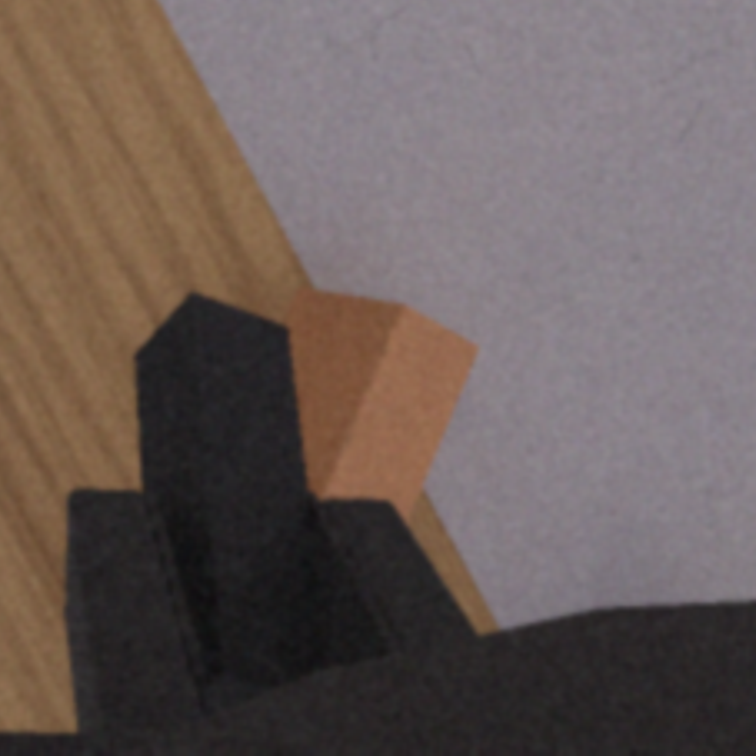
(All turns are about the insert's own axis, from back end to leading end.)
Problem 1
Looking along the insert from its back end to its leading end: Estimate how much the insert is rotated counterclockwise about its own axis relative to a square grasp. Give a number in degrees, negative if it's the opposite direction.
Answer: -27

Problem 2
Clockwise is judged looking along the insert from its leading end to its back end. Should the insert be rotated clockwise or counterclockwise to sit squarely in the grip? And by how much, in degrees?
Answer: 27 deg clockwise
